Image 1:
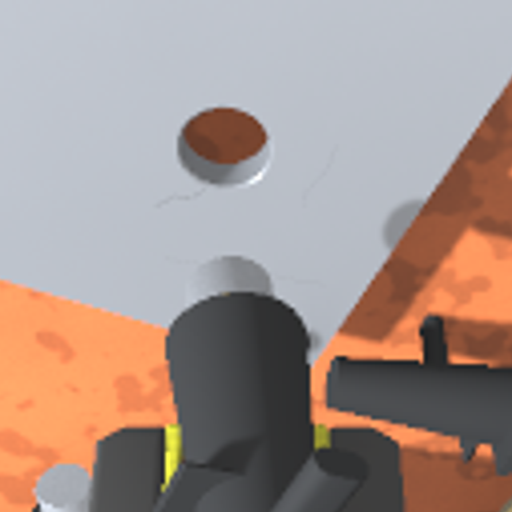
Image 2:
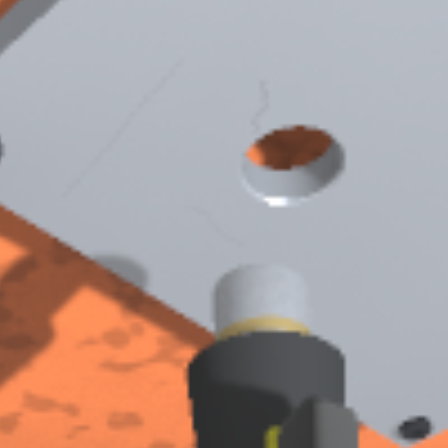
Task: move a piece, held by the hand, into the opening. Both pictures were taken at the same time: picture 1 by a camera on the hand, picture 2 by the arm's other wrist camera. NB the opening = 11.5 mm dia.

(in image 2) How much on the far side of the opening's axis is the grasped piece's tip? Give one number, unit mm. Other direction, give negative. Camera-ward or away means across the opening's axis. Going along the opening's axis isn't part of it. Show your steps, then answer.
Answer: Image 2: tip at x=260, y=289, opening at x=292, y=167
Image 1: tip at x=228, y=287, opening at x=224, y=150
Let g be the gap along the axis, d the offset away from image 2's camera, and s the offset to the right in image 2
s ≈ -5.5 mm
In image 2 it looks 11.6 mm out along the axis: 0.72 g + 0.69 d + 0.02 s = 11.6
In image 1 it looks 15.7 mm out along the axis: 0.57 g - 0.5 d - 0.65 s = 15.7
Solving: g = 18.9 mm, d = -2.7 mm
So: -2.7
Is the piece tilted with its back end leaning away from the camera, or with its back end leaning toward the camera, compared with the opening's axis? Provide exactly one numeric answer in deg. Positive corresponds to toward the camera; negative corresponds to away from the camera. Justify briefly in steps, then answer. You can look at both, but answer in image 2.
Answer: Tip at x=260, y=289
10 mm back along its center line: x=266, y=373
If it were straight, that would be at x=271, y=368
The difference has a component of 4.8 px away from the camera
At about 5.49 px/mm, that's 4.8 / 5.49 = 0.9 mm
Its back end leans asin(0.9 / 10) = 5° that way, so its tip points toward the camera
So: -5
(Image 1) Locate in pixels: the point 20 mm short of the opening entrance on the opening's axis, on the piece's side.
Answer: x=220, y=253
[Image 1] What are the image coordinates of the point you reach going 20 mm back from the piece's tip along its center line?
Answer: x=244, y=412
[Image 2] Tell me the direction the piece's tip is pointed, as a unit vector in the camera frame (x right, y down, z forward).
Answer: [-0.06, -0.93, 0.37]
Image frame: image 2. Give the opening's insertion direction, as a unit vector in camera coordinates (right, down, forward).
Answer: [-0.11, -0.88, 0.46]
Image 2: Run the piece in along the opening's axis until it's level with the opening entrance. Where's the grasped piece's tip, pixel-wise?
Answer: x=242, y=157
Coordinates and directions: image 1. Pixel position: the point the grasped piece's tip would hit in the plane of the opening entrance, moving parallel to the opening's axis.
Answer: x=231, y=190
